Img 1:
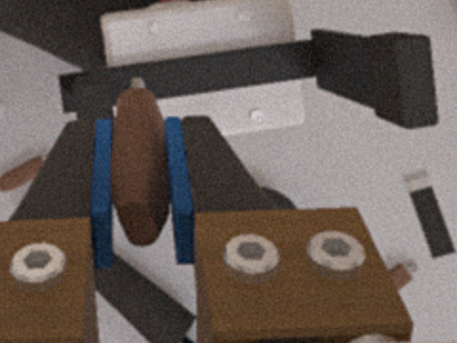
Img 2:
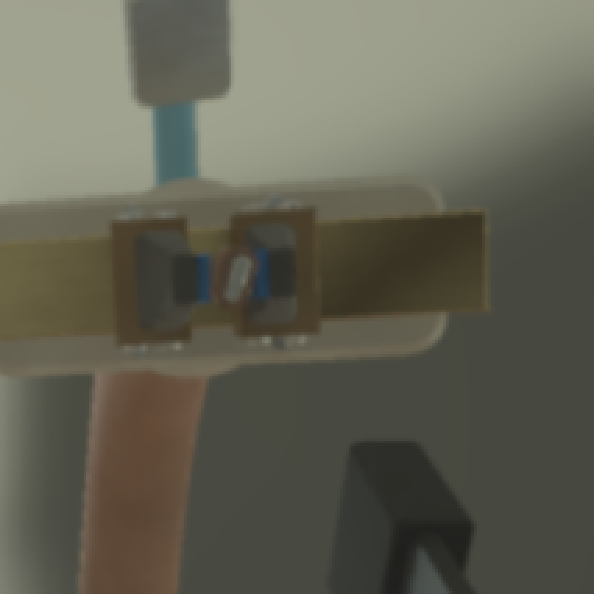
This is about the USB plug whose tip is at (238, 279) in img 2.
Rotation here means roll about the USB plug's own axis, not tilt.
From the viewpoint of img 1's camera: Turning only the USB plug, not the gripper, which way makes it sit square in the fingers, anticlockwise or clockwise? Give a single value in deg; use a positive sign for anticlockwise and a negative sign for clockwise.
-18.3
